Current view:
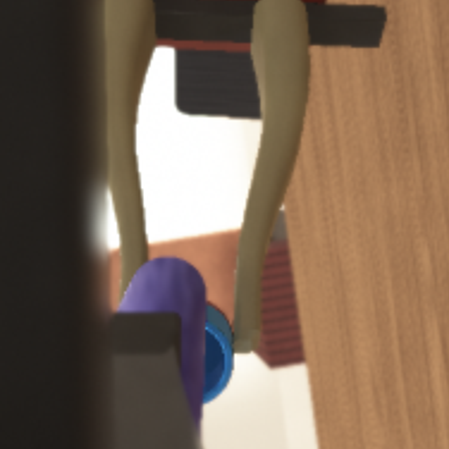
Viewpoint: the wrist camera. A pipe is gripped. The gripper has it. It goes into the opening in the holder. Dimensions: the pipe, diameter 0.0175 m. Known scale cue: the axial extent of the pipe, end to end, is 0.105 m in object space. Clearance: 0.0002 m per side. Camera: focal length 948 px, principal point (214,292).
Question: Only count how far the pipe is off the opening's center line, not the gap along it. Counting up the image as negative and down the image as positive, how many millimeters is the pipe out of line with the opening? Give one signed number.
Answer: -16.3 mm
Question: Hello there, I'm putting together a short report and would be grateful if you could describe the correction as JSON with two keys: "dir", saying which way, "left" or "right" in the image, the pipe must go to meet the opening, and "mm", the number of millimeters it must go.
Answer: {"dir": "right", "mm": 4.0}
